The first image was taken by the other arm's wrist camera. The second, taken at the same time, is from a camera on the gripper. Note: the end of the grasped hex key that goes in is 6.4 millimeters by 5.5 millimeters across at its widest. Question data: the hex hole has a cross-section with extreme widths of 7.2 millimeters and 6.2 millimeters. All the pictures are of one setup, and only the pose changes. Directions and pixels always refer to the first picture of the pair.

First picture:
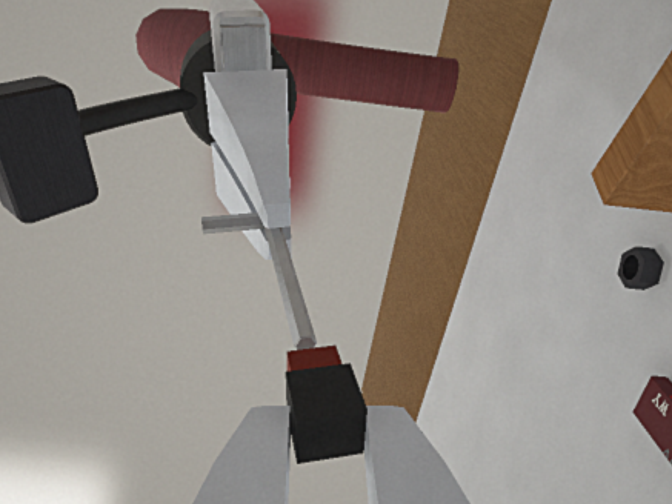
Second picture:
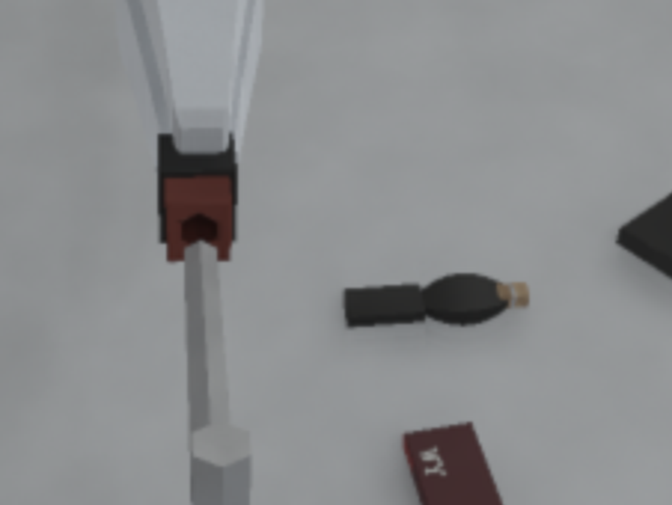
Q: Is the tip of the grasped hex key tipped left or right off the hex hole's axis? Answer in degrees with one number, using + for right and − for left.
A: 0
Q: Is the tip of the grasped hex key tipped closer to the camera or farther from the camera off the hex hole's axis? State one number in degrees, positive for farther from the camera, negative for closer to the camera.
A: 0
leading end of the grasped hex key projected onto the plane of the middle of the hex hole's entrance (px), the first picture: (311, 363)

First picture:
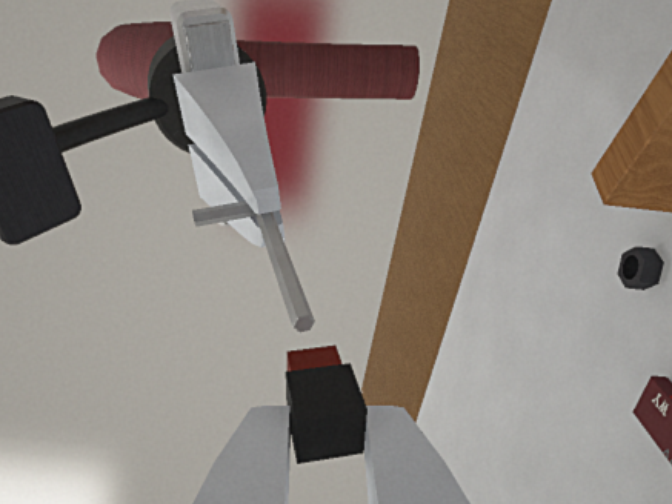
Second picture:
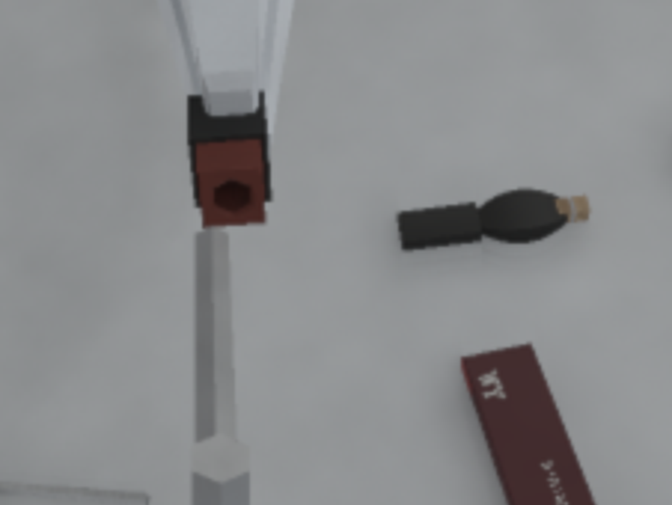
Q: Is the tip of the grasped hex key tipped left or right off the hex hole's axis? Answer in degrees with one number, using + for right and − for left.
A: 2
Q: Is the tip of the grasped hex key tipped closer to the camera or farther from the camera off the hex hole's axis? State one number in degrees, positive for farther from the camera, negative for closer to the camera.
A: 1
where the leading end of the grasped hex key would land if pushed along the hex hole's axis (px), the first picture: (312, 352)

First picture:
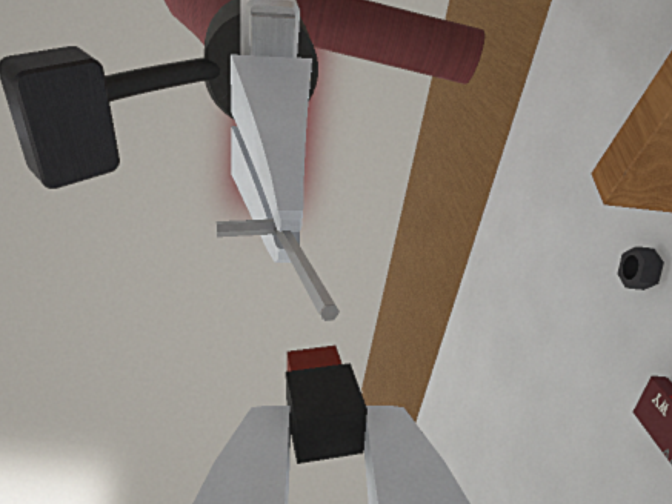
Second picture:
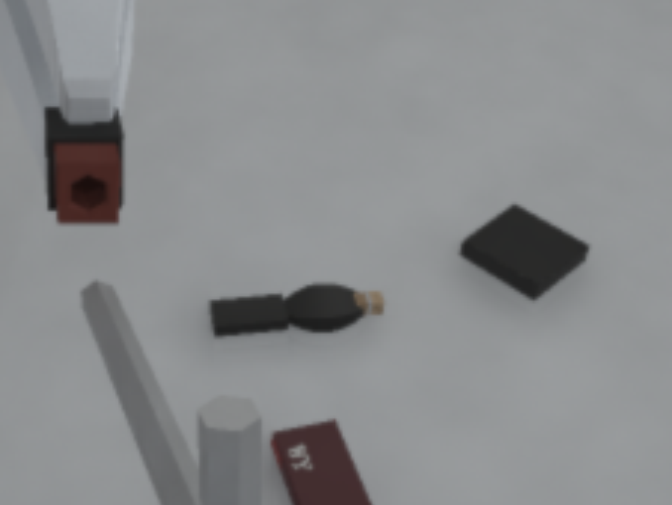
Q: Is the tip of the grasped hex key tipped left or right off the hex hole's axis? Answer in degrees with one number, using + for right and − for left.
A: 5
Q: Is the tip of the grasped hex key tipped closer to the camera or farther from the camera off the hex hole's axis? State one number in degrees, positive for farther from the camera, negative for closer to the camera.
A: -6
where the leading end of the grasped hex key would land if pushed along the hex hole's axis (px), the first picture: (346, 359)

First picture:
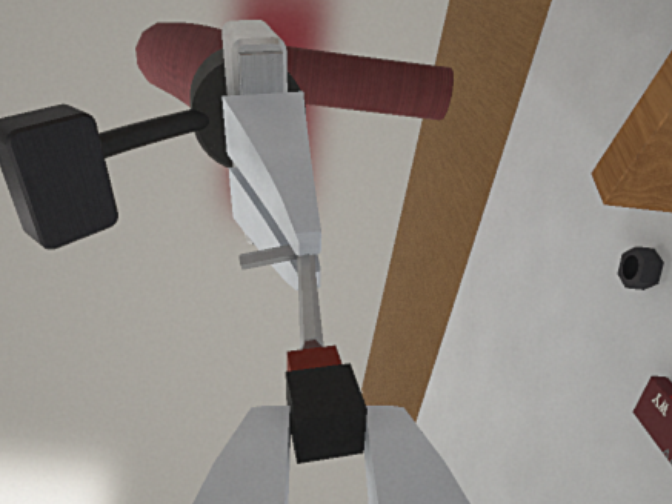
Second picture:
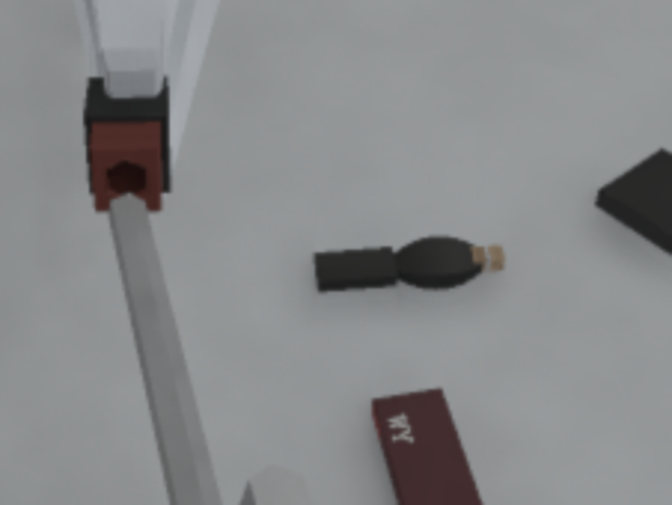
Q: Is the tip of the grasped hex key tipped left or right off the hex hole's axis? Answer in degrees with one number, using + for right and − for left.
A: -6
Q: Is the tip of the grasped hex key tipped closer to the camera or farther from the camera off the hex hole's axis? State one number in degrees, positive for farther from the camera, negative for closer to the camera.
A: -11
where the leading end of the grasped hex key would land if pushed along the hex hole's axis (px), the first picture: (316, 363)

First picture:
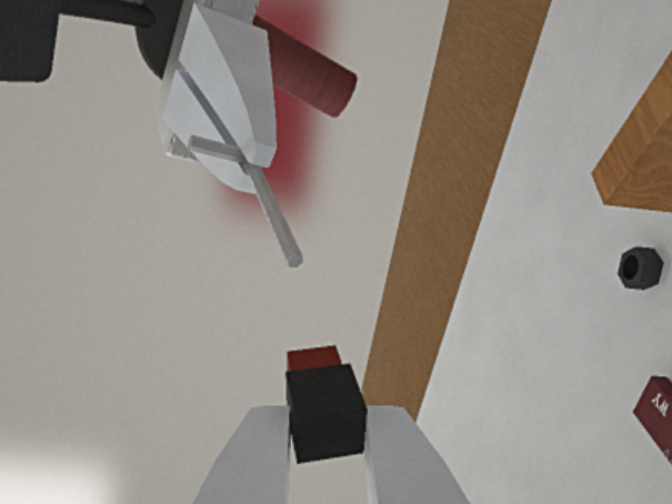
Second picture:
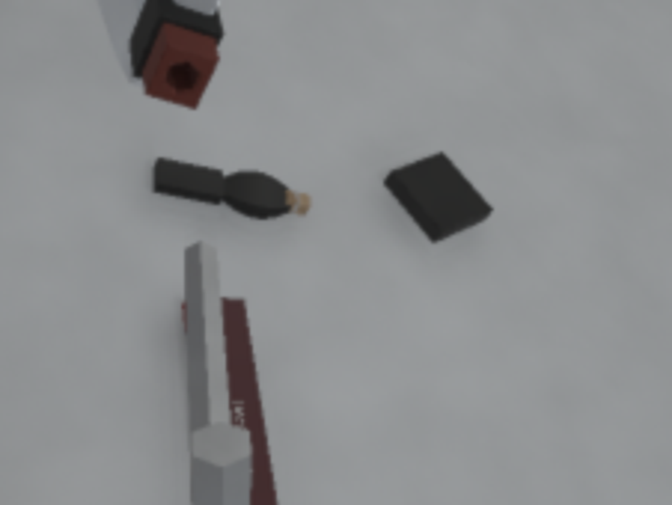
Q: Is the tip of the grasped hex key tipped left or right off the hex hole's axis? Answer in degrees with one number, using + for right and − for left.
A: 5
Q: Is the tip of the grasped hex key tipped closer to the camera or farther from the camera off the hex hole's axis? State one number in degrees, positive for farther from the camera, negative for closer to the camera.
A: 9
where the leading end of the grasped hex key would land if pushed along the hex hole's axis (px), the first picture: (326, 361)
